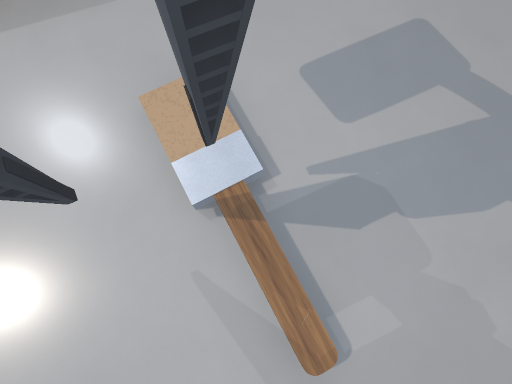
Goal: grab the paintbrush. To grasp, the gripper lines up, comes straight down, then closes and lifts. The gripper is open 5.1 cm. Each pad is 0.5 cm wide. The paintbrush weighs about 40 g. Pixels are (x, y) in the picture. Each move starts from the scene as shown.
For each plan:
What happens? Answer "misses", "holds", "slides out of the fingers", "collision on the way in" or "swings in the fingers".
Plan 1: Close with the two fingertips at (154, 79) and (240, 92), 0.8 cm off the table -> slides out of the fingers
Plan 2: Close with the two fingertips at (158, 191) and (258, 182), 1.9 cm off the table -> misses
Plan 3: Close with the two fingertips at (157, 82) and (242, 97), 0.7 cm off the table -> slides out of the fingers
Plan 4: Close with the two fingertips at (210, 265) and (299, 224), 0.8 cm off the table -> holds
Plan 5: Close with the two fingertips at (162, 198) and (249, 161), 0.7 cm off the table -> collision on the way in
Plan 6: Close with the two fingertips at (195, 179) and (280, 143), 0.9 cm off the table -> collision on the way in
